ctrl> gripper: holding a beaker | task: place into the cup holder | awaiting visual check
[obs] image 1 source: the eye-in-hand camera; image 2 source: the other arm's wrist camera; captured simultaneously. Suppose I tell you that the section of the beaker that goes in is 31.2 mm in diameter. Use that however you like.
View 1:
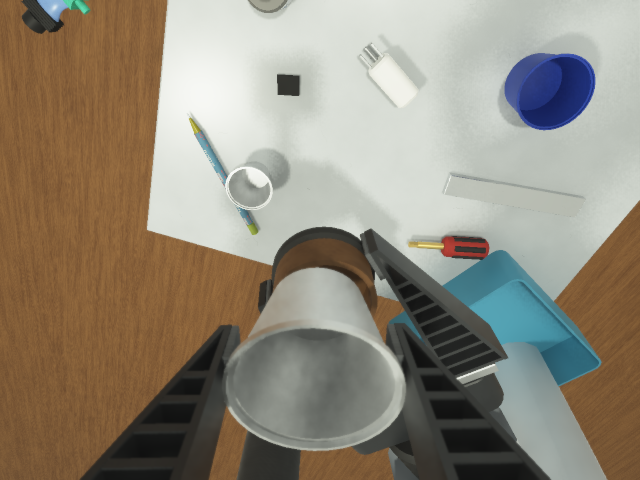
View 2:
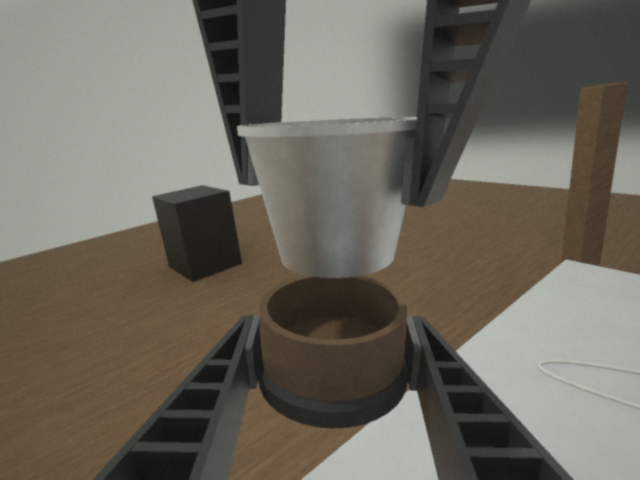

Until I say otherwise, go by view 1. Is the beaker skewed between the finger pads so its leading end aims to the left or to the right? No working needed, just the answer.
Right

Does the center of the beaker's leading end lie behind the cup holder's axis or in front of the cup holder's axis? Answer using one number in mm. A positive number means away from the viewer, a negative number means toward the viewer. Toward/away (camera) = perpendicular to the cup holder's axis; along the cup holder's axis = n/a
-7.9

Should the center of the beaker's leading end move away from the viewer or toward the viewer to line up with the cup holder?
Away

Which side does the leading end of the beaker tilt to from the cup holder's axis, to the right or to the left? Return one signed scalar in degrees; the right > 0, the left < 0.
+2

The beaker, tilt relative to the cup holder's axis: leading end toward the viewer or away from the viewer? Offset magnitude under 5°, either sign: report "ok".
ok

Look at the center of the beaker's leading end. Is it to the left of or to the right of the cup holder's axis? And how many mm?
Left, 2.6 mm

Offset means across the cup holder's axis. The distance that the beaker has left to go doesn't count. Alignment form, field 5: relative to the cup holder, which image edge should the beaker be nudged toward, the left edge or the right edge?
Right edge

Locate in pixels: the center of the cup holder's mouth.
(324, 304)

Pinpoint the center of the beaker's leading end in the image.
(317, 306)

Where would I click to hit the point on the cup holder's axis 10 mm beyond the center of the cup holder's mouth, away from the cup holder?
(325, 322)

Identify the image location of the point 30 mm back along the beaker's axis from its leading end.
(314, 376)

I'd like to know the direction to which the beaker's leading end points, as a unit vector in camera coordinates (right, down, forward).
[0.02, -0.49, 0.87]

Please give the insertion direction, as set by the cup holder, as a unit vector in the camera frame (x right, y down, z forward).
[-0.02, -0.49, 0.87]

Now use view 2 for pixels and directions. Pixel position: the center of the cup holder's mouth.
(332, 302)

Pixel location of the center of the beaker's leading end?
(337, 255)

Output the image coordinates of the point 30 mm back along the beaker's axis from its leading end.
(333, 145)

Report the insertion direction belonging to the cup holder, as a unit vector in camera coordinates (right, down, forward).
[0.01, 0.94, 0.33]

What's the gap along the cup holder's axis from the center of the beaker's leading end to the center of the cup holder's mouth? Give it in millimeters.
10.4 mm

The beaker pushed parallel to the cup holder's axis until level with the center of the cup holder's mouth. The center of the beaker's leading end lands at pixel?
(337, 289)

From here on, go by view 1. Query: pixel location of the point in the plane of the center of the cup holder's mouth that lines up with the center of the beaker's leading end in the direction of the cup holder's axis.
(316, 287)
